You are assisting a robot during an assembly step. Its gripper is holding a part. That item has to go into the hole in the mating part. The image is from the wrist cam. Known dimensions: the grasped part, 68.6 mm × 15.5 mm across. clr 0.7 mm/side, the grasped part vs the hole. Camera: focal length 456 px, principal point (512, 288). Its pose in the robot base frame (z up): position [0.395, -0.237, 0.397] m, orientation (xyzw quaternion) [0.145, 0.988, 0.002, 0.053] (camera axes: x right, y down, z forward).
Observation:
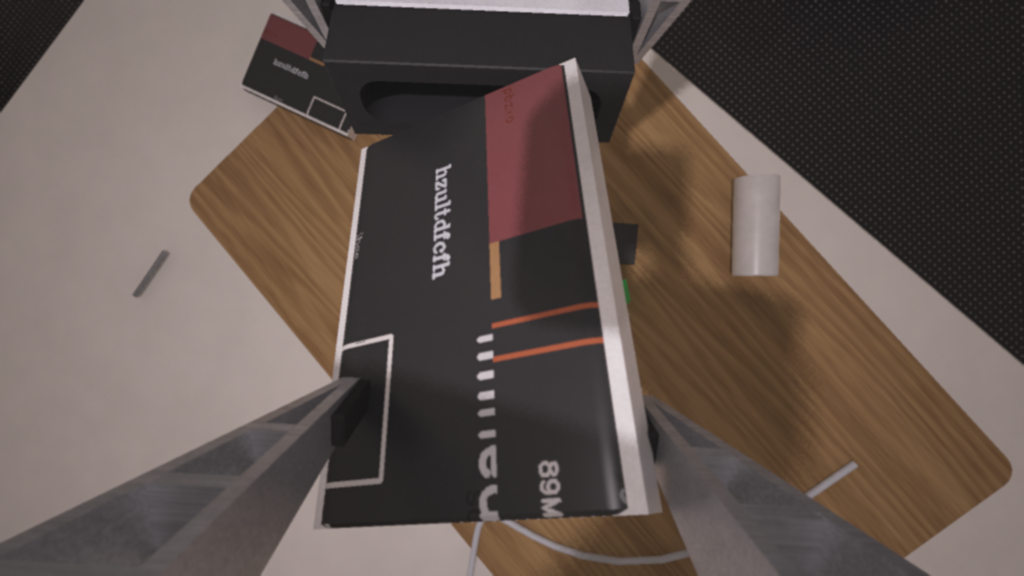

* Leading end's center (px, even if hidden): (468, 125)
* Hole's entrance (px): (481, 106)
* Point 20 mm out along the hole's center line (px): (479, 164)
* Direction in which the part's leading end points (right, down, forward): [-0.05, -0.90, 0.44]
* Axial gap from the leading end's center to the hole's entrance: 7.1 mm
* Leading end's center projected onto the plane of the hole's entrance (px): (469, 105)
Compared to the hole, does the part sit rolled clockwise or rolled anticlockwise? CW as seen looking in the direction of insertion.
Anticlockwise
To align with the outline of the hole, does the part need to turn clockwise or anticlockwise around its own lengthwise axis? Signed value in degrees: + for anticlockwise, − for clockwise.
-27
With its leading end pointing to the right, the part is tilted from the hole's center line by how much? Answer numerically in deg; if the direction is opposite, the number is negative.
-3
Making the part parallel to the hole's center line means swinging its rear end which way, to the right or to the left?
Left
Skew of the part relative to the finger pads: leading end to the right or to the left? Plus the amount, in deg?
Left, 6 deg
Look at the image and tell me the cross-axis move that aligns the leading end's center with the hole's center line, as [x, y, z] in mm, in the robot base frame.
[-3.2, 1.2, -0.7]
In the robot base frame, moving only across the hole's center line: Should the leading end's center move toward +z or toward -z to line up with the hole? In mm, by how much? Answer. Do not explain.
-z, 0.7 mm
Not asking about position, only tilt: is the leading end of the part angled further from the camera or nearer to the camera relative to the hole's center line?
Further
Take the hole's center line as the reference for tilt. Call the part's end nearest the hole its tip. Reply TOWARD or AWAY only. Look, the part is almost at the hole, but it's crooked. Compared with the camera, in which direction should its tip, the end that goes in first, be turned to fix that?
TOWARD
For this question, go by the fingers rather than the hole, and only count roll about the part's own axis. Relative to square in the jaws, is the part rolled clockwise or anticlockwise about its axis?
Anticlockwise
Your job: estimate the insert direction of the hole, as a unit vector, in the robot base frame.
[-0.25, -0.90, -0.36]
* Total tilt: 7 deg
